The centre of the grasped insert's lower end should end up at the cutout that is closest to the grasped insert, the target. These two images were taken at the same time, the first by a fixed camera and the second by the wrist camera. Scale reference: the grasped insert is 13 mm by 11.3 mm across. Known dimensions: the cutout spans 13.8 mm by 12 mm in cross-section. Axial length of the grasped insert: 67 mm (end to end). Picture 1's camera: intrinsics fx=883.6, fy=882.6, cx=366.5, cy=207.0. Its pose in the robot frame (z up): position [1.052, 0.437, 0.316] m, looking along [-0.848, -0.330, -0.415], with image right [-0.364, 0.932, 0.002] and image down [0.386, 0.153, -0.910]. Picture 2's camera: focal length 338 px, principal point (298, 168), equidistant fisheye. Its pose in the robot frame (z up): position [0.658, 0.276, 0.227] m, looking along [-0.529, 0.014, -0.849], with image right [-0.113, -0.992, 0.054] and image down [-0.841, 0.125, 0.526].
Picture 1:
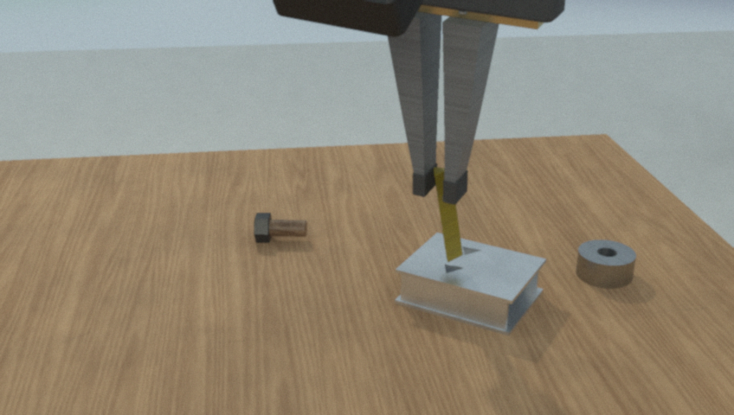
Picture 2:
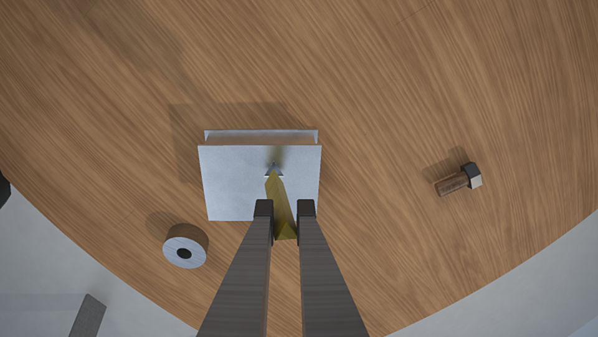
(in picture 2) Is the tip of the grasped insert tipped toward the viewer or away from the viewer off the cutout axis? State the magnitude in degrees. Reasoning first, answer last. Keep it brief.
Tip at (273, 178)
50 mm back along its center line: (282, 216)
If it were straight, that would be at (273, 227)
The difference has a component of 10.0 px toward the viewer
At about 1.36 px/mm, that's 10.0 / 1.36 = 7.4 mm
Its rear end leans asin(7.4 / 50) = 9° that way, so its tip points away from the viewer
=> away, 9 degrees

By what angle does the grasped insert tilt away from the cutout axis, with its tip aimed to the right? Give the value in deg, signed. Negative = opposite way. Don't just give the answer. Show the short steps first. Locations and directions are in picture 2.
Tip at (273, 178)
50 mm back along its center line: (282, 216)
If it were straight, that would be at (273, 227)
The difference has a component of 9.7 px to the right
At about 1.8 px/mm, that's 9.7 / 1.8 = 5.4 mm
Its rear end leans asin(5.4 / 50) = 6° that way, so its tip points to the left
=> -6

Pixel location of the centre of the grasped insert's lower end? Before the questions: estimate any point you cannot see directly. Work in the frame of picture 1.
(452, 257)

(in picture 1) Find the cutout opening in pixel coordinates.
(451, 268)

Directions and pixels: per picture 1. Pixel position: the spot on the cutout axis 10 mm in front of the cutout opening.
(451, 255)

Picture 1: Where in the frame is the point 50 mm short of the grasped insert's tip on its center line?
(442, 193)

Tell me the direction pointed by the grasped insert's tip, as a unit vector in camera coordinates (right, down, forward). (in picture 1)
[0.17, 0.87, 0.47]

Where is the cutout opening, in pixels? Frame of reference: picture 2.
(273, 171)

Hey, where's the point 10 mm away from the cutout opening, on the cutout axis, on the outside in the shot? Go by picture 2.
(273, 179)

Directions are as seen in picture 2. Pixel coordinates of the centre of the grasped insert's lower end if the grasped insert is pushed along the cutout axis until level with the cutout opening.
(273, 171)

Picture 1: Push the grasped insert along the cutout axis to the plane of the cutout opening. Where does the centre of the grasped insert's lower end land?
(451, 268)
